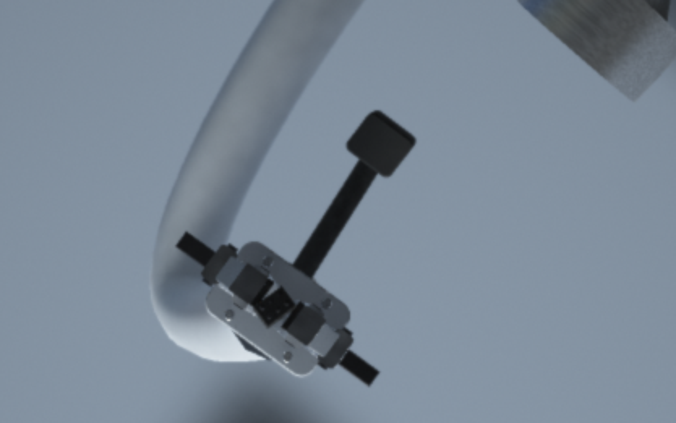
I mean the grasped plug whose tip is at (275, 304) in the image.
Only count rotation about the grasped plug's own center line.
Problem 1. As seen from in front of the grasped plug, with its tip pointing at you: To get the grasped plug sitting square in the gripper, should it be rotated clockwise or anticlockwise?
anticlockwise
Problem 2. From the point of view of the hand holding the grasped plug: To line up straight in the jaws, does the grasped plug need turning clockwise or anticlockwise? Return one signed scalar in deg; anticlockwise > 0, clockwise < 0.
-17
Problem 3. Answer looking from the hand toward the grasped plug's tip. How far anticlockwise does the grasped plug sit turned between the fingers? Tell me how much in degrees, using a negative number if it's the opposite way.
+17
